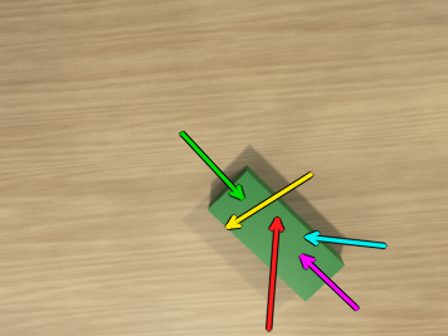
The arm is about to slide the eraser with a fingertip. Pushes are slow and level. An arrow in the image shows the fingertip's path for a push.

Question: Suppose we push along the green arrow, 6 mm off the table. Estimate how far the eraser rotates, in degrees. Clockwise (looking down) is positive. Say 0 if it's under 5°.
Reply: 0
